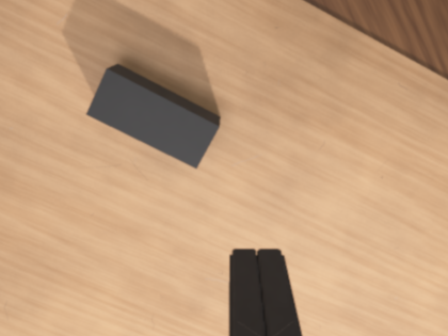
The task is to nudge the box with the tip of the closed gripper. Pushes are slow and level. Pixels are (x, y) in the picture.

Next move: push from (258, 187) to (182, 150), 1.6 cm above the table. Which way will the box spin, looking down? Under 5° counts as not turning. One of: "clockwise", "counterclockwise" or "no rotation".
clockwise
